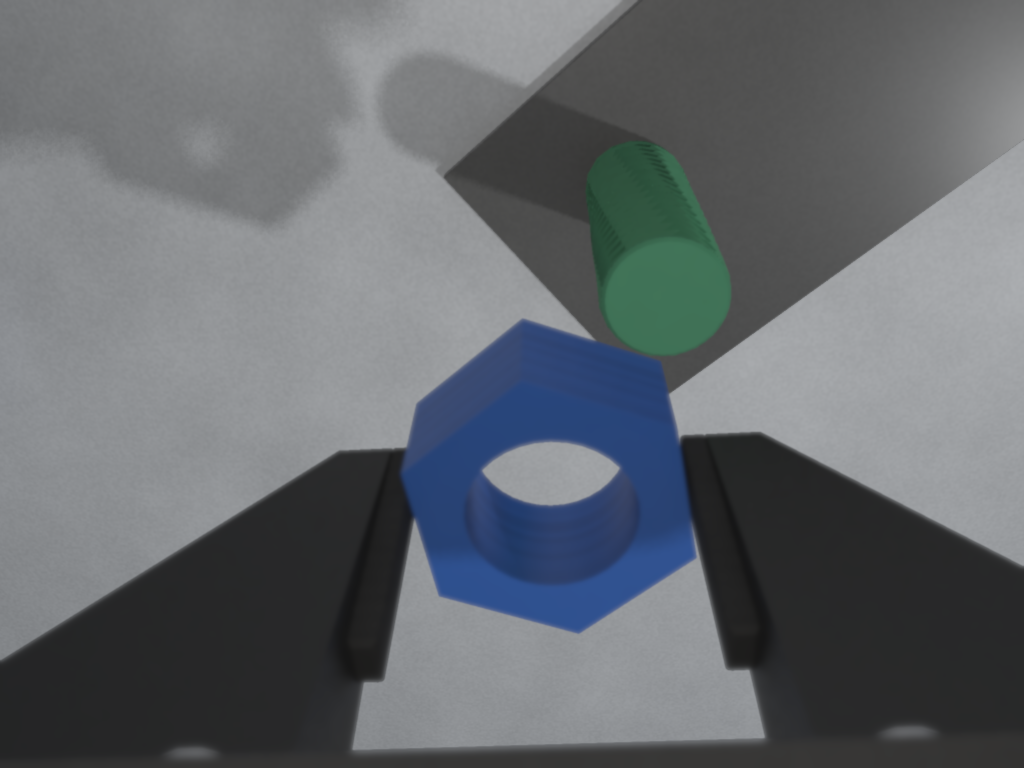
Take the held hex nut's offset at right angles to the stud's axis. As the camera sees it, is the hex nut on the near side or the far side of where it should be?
the far side

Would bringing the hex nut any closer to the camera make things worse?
No

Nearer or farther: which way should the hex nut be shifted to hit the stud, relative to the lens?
Nearer

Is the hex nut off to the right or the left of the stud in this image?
The left
